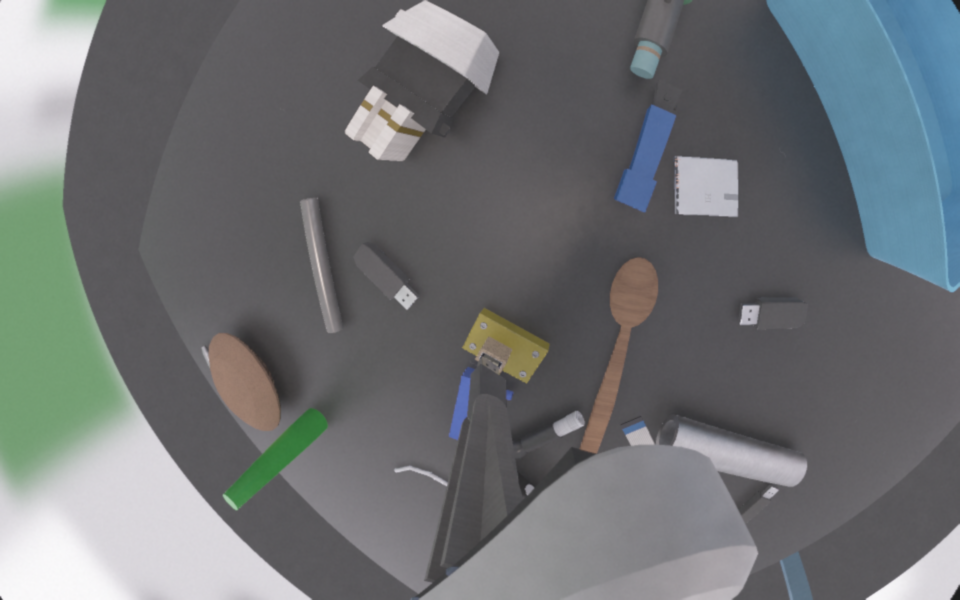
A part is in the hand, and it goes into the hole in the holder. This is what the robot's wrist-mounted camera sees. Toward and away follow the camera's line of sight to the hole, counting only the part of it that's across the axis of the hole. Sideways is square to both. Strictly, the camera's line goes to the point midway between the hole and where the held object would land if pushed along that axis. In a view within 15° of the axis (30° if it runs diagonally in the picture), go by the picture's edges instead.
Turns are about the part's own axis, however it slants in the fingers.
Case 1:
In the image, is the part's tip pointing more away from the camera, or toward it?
away

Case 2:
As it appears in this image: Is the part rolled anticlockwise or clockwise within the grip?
clockwise
